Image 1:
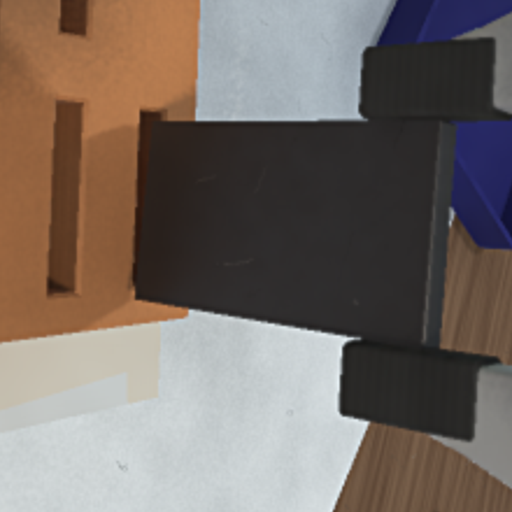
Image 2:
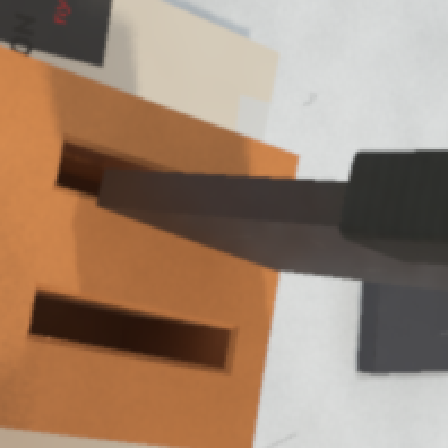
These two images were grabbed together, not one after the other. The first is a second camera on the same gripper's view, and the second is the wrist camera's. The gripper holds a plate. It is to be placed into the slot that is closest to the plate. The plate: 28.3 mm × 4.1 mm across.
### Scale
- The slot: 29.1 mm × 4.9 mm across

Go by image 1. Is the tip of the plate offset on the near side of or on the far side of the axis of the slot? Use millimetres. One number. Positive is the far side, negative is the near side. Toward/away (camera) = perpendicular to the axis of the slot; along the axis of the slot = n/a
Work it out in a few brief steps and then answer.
Image 1: tip at (152,210), slot at (150,198)
Image 2: tip at (194,223), slot at (163,193)
Let g be the gap along the axis, d the offset away from image 1's camera, and s the offset downward in image 1
s ≈ 2.0 mm
In image 1 it looks 0.5 mm out along the axis: 0.66 g + 0.75 d - 0.01 s = 0.5
In image 2 it looks 3.2 mm across the axis (down is positive): -0.97 d + 0.23 s = 3.2
Solving: g = 4.0 mm, d = -2.8 mm
Final answer: -2.8

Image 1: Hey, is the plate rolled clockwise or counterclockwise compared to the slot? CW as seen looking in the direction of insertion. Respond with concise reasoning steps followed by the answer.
Across its tip, its midline runs from (143,299) to (161,123)
Matched to the slot, that would run from (147,298) to (157,122)
So it's rolled about 4° clockwise
Final answer: clockwise

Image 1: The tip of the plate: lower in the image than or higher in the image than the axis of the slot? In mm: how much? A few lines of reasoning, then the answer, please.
Tip at (152,210), slot at (150,198)
Gap along the axis ≈ 4.0 mm
Pushed straight in, it lands at (135,209)
Its miss has a component of 12.0 px toward the bottom of the picture
Scale that way ≈ 6.08 px/mm
Offset = 12.0 / 6.08 = 2.0 mm
Final answer: 2.0 mm lower

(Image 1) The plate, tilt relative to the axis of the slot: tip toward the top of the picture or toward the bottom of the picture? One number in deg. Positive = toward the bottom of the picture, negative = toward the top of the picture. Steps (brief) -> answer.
Tip at (152,210)
50 mm back along its center line: (414,232)
If it were straight, that would be at (419,224)
The difference has a component of 7.7 px toward the bottom of the picture
At about 7.84 px/mm, that's 7.7 / 7.84 = 1.0 mm
Its back end leans asin(1.0 / 50) = 1° that way, so its tip points toward the top of the picture
Final answer: -1

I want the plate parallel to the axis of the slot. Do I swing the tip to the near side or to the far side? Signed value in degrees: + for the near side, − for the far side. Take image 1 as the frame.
+1
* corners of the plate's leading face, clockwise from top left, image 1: (151,121), (171,125), (153,298), (133,299)
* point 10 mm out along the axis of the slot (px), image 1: (192,200)
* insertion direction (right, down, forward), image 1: [-0.83, -0.01, 0.56]
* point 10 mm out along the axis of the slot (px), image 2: (221,195)
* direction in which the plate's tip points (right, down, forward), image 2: [-0.83, -0.03, 0.55]
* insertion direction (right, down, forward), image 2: [-0.83, -0.01, 0.56]
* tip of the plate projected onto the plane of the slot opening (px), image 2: (171,221)

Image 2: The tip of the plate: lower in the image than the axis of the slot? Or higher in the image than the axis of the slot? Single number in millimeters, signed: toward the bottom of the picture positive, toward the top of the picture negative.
+3.2

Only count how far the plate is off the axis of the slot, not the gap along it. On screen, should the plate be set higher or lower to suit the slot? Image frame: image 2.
higher

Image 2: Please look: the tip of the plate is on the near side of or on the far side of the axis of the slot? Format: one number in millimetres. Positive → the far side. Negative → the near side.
+1.3

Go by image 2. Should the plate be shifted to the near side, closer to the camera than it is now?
Yes
